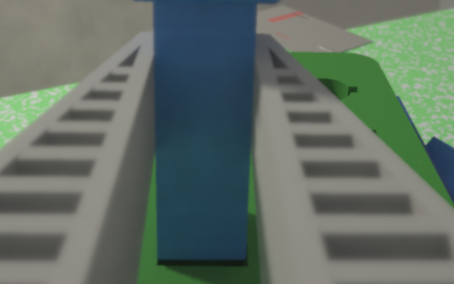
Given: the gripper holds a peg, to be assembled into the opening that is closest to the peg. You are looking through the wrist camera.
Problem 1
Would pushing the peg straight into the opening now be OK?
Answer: Yes. It's lined up and straight, so push it straight in.

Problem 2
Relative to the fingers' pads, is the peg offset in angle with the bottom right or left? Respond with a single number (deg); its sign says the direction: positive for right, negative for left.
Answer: 0
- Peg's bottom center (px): (202, 235)
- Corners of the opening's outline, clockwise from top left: (164, 209), (245, 210), (247, 266), (156, 265)
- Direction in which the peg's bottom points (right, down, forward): [-0.04, 0.93, 0.38]
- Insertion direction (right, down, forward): [-0.03, 0.92, 0.39]

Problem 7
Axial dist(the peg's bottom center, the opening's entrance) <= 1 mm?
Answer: Yes
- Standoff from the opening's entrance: 0.3 mm
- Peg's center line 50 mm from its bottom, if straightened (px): (204, 32)
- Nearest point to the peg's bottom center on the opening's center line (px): (203, 235)
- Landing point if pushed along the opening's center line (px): (202, 236)
